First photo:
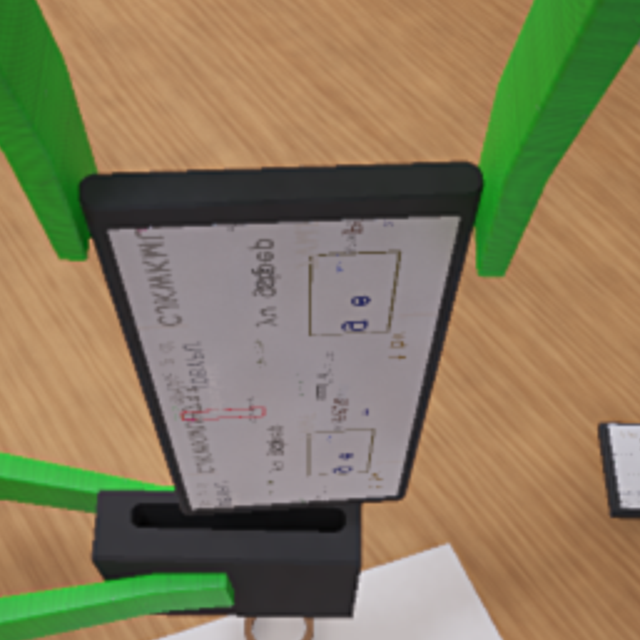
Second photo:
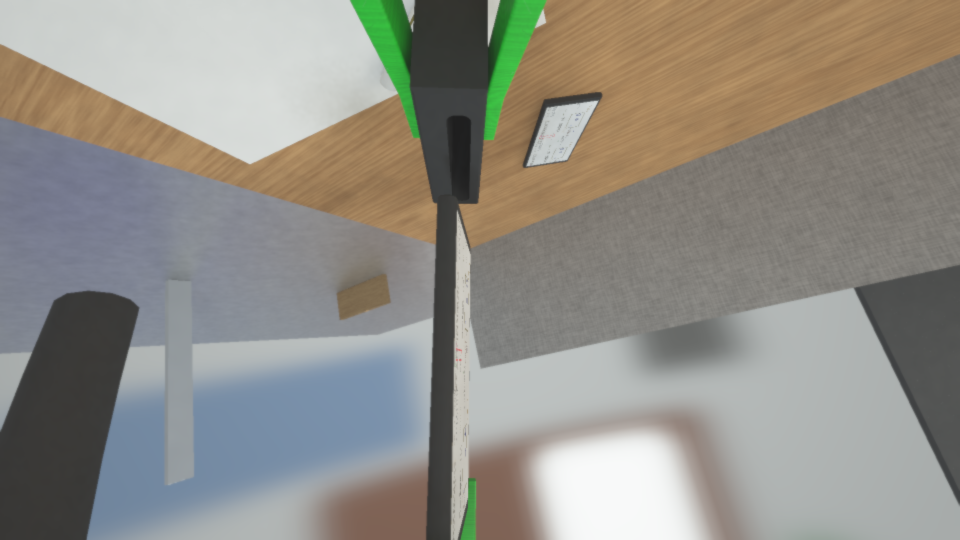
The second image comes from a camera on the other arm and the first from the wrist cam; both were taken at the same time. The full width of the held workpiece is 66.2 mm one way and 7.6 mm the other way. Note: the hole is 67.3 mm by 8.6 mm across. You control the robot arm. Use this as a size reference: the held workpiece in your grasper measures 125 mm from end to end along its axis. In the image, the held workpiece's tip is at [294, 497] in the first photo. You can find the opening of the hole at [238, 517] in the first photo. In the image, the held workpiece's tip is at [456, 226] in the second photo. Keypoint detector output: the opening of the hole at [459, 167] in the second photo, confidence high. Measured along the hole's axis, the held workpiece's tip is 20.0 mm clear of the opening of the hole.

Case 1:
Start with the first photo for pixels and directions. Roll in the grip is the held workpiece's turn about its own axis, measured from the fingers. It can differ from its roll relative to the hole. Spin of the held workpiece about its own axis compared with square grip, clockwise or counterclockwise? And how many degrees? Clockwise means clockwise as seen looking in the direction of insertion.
Counterclockwise, 6 degrees
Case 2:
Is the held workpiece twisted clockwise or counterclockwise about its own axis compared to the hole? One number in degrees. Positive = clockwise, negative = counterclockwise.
-6
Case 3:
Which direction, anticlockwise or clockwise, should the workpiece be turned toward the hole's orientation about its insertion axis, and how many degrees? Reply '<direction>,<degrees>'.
clockwise,6
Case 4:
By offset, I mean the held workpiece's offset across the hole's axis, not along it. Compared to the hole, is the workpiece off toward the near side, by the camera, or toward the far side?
Toward the near side, 3.7 mm.
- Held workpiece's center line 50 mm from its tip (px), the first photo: [291, 412]
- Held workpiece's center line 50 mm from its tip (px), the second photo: [454, 336]
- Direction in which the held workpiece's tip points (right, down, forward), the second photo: [0.00, -0.97, 0.24]
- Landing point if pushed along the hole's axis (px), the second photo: [457, 186]
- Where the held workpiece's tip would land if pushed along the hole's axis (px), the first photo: [295, 523]
